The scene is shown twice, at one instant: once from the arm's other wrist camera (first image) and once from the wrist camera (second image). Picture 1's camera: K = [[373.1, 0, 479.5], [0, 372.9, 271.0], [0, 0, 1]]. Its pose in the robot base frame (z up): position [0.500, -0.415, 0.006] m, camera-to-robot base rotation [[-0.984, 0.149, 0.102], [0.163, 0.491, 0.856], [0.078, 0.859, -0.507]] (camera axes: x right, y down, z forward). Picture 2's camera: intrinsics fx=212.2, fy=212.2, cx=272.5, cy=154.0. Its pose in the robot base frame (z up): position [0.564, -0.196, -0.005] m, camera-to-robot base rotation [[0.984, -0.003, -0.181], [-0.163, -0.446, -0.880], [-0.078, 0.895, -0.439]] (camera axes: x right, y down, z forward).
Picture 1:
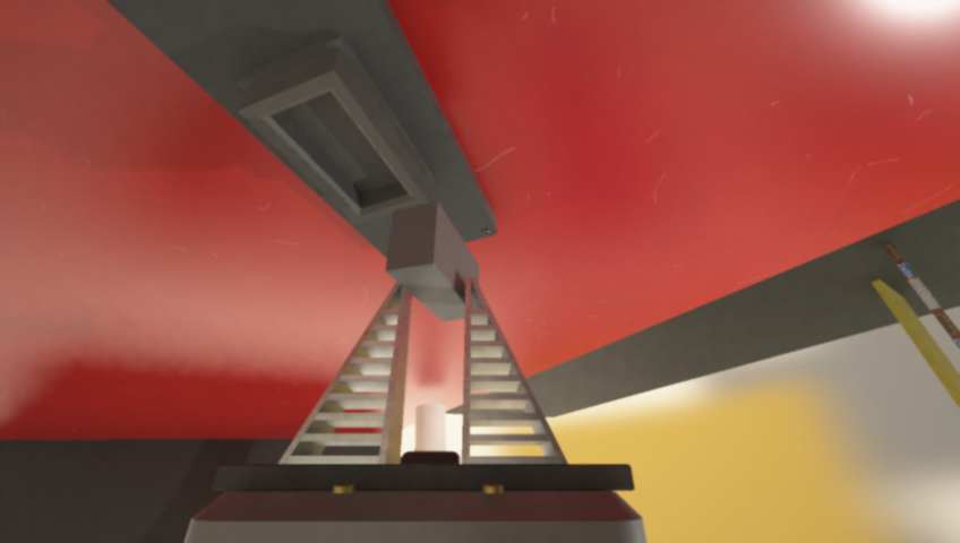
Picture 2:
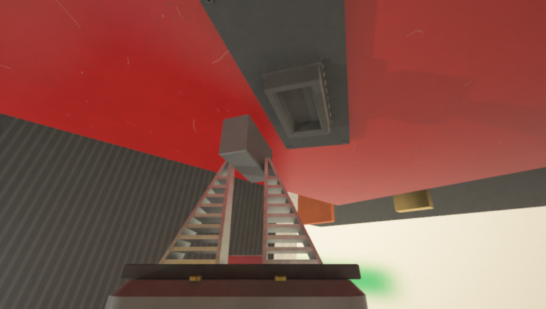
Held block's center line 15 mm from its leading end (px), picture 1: (439, 276)

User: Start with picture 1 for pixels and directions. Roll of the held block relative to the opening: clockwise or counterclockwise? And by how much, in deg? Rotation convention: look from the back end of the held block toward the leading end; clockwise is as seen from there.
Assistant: Clockwise, 1°

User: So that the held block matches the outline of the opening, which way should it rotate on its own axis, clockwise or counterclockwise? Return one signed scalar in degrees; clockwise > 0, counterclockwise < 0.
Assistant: -1
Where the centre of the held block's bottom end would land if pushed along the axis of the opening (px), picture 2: (255, 101)
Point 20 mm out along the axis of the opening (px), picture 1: (341, 205)
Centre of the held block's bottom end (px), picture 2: (250, 136)
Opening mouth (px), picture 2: (301, 114)

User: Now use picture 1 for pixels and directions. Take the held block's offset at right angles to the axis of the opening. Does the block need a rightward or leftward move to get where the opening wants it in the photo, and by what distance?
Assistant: Leftward, 35 mm

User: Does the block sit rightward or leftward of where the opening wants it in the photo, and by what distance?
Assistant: Rightward, 35 mm
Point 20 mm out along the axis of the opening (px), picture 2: (300, 138)
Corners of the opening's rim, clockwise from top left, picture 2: (275, 94), (310, 88), (321, 131), (293, 134)
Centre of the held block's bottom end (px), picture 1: (441, 239)

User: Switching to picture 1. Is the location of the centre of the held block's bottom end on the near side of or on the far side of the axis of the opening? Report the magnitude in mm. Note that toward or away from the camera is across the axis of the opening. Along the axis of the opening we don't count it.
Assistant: Far side, 5 mm

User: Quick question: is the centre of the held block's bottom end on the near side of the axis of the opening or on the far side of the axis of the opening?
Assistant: Far side
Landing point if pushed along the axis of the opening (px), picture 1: (439, 182)
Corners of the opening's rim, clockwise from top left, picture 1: (268, 119), (329, 95), (408, 197), (360, 212)

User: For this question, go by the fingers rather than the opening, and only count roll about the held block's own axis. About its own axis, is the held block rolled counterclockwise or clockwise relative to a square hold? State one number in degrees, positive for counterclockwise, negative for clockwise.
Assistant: 18
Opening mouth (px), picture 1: (347, 163)
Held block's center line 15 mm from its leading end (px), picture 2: (249, 157)

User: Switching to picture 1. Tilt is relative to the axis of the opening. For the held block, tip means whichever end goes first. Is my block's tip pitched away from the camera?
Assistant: No.

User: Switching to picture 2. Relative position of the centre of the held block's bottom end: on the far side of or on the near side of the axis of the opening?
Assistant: Near side

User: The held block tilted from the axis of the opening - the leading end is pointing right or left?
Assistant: Left
